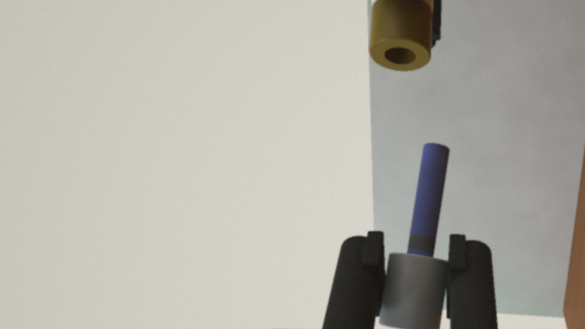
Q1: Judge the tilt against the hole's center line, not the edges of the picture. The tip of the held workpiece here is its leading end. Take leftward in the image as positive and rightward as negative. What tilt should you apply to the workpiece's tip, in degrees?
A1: 6°
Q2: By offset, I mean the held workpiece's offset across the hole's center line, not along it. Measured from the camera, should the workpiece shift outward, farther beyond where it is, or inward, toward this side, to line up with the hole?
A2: Inward
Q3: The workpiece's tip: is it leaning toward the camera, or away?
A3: toward
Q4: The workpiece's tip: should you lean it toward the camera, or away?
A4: away
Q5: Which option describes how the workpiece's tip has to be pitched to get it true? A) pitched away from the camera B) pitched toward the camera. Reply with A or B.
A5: A
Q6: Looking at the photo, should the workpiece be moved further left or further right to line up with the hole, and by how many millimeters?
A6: Further left, 13 mm
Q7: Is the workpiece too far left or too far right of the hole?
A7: right
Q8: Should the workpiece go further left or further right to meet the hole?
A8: left
